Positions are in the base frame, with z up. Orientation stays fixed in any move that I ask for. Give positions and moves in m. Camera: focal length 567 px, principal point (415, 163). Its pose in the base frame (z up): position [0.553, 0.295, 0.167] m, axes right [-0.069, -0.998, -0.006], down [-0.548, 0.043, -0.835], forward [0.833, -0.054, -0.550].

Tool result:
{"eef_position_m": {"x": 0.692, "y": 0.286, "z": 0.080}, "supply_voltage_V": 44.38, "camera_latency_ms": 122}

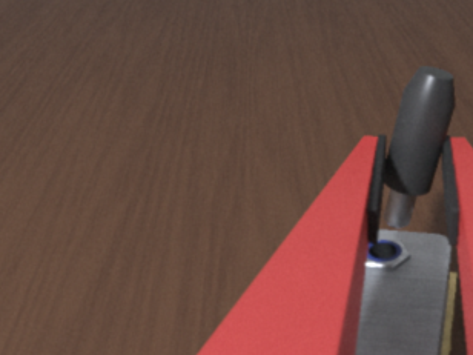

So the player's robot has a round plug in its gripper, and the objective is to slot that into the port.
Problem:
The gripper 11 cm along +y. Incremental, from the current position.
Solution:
{"x": 0.000, "y": 0.110, "z": 0.000}
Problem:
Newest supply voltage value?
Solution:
44.38 V
